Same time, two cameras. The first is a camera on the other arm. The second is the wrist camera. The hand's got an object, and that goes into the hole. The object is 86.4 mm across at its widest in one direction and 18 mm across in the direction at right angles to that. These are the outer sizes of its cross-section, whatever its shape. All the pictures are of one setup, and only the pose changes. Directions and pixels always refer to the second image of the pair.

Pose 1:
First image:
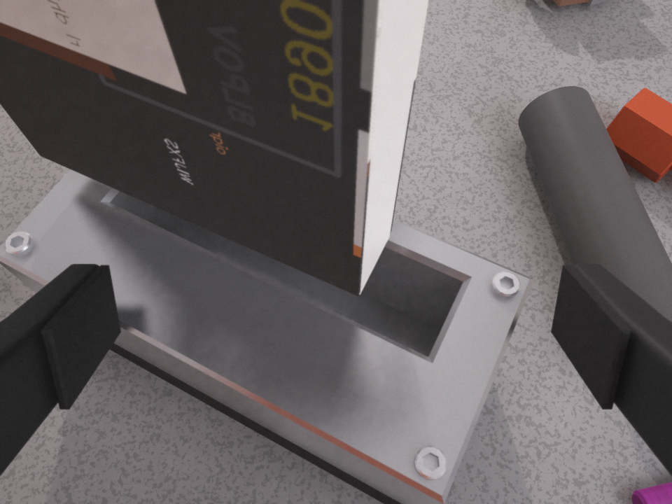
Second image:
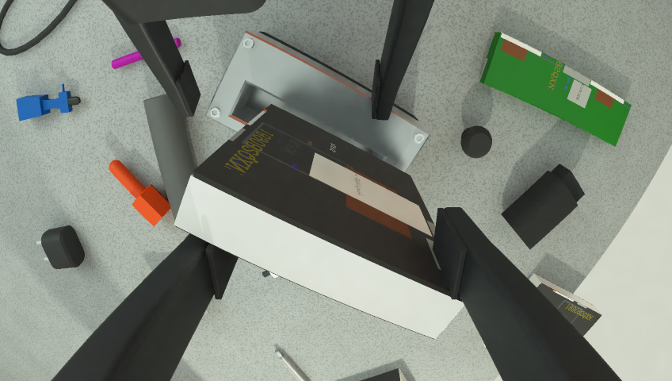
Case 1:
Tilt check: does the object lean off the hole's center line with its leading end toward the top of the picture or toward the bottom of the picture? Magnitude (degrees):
0 deg

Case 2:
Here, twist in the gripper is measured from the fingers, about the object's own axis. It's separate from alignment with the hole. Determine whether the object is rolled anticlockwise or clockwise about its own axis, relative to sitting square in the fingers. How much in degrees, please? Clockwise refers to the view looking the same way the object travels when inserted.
Clockwise, 28 deg

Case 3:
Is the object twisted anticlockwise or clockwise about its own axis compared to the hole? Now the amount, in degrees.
Anticlockwise, 2 deg

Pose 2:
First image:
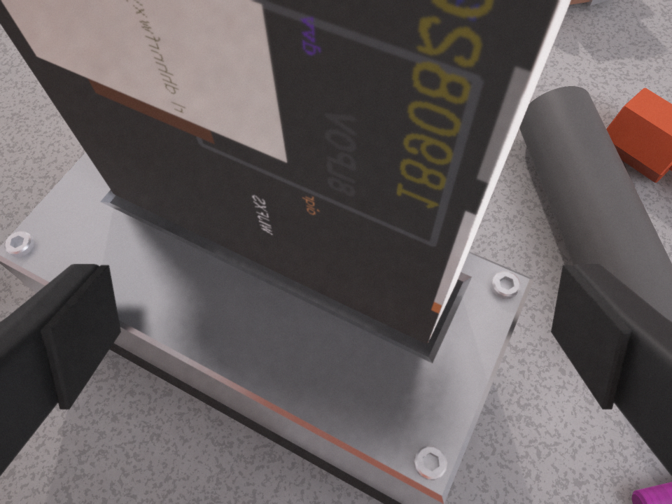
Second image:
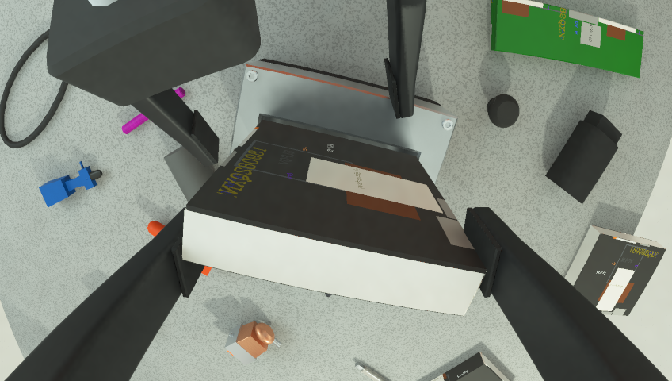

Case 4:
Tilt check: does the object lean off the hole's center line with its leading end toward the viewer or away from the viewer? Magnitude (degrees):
0 deg

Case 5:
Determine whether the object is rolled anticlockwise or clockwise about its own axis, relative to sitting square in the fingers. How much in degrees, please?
Clockwise, 14 deg

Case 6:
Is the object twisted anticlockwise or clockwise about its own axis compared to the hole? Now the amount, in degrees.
0 deg

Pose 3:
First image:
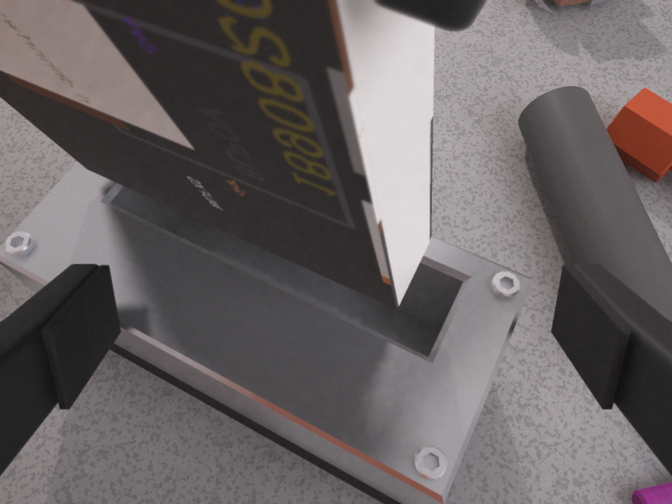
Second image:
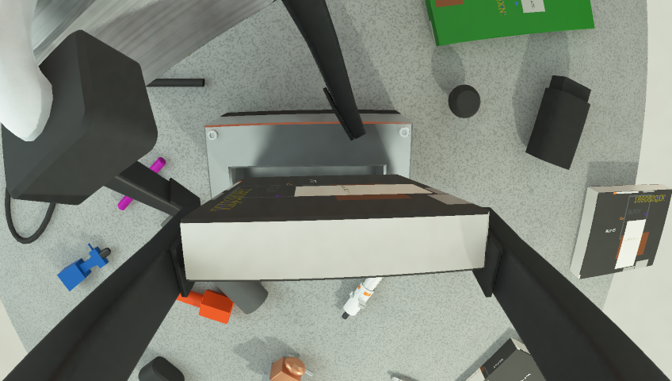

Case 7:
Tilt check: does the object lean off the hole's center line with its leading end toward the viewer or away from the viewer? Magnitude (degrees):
Away, 11 deg

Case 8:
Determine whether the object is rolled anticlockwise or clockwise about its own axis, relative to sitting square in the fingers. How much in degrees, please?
Anticlockwise, 1 deg

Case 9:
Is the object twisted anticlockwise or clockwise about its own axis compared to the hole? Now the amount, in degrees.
0 deg

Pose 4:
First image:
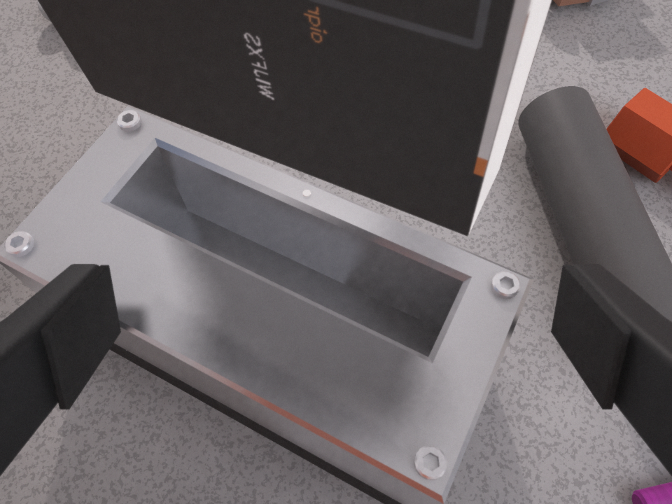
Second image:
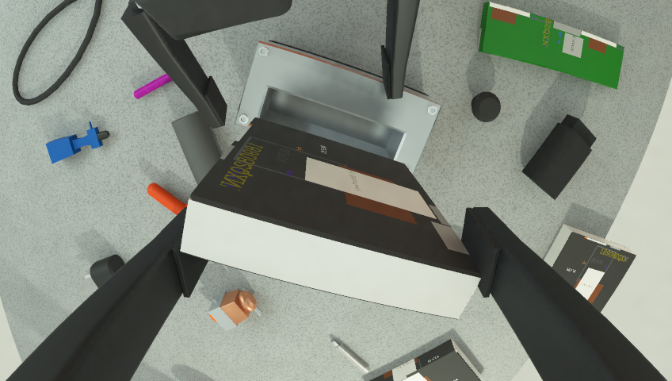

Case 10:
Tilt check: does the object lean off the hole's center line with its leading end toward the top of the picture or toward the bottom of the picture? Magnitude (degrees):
Down, 1 deg

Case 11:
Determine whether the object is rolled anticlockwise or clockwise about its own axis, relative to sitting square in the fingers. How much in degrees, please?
Clockwise, 19 deg

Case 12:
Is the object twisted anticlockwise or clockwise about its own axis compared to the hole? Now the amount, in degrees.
0 deg

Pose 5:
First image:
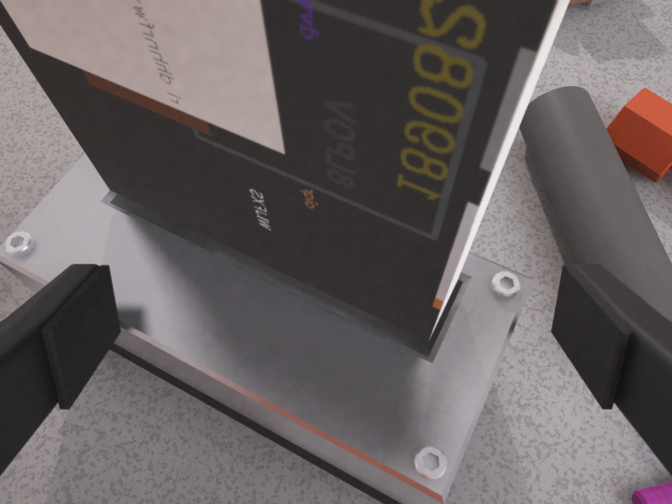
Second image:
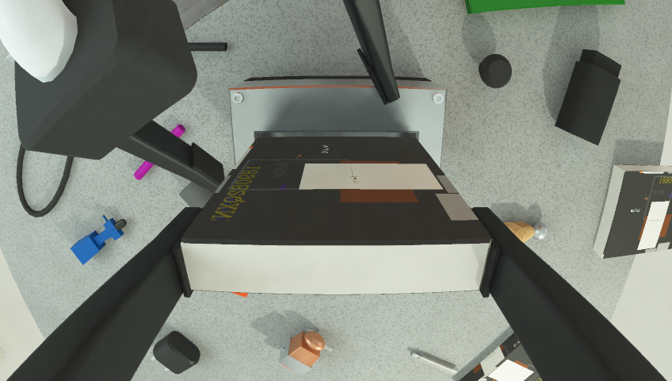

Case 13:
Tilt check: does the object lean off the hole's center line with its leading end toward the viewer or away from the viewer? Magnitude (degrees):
0 deg

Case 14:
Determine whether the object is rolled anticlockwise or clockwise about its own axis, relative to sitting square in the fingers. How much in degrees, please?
0 deg

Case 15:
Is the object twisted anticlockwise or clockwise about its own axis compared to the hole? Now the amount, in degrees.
0 deg

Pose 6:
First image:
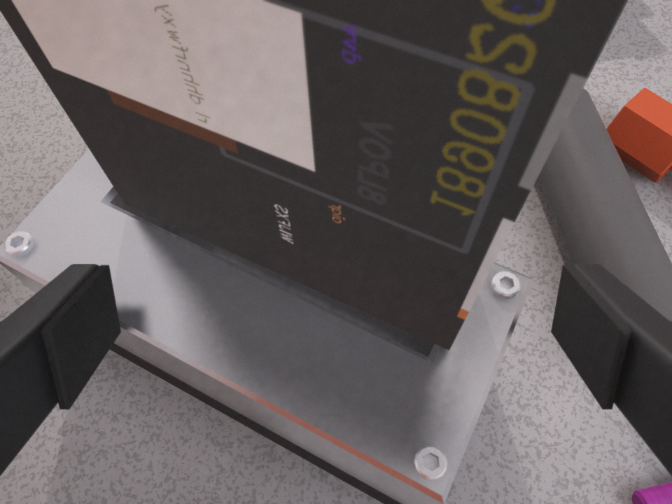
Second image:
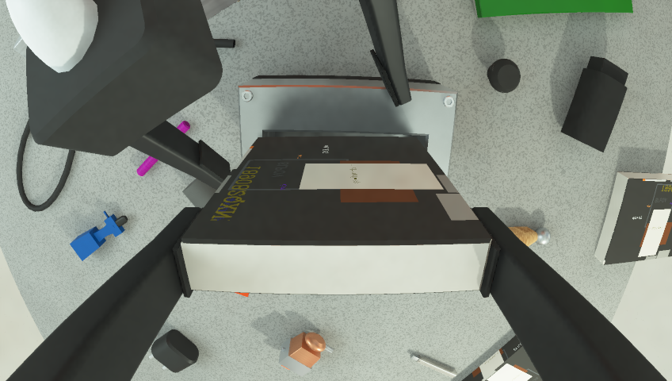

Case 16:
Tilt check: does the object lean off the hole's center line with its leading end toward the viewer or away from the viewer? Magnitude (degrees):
0 deg

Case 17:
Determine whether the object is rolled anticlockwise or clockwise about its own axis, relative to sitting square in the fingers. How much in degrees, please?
0 deg

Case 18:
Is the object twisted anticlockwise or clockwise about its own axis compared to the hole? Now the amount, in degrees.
Anticlockwise, 1 deg
